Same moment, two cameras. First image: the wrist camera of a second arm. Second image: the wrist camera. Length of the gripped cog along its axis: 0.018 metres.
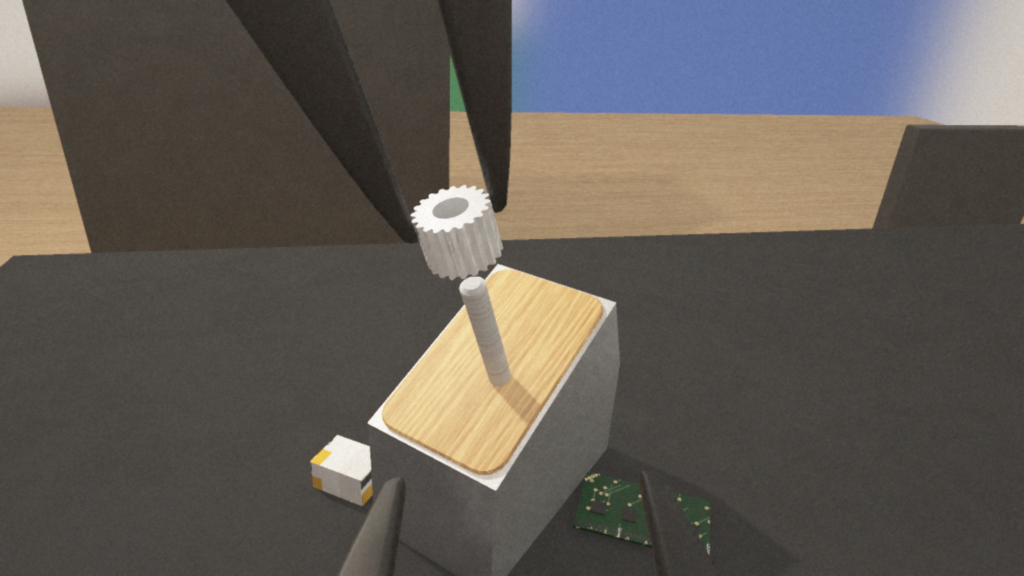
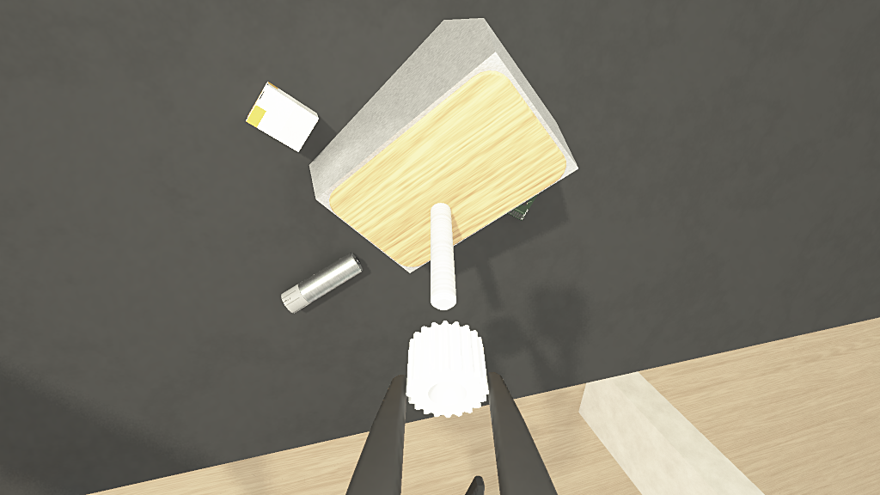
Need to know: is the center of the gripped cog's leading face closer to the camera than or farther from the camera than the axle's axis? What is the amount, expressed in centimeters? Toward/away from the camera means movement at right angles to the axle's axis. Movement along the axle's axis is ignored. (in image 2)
farther, 0.30 cm
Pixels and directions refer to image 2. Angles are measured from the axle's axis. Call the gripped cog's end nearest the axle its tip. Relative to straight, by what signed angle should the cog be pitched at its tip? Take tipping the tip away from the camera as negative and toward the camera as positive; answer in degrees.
+6°
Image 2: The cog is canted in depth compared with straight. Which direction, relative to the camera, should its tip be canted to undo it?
Toward the camera
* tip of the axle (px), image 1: [471, 283]
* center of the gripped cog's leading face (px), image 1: [465, 254]
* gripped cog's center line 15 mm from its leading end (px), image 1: [453, 216]
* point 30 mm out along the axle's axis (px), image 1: [451, 216]
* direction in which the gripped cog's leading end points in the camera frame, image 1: [0.20, 0.75, 0.63]
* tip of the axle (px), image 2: [443, 304]
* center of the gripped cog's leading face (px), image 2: [445, 347]
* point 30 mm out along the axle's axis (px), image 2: [446, 380]
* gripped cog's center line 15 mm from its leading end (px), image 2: [447, 385]
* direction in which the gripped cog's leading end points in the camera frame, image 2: [-0.01, -0.59, 0.81]
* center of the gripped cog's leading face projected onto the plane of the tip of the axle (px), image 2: [444, 310]
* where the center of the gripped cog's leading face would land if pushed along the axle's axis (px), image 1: [475, 288]
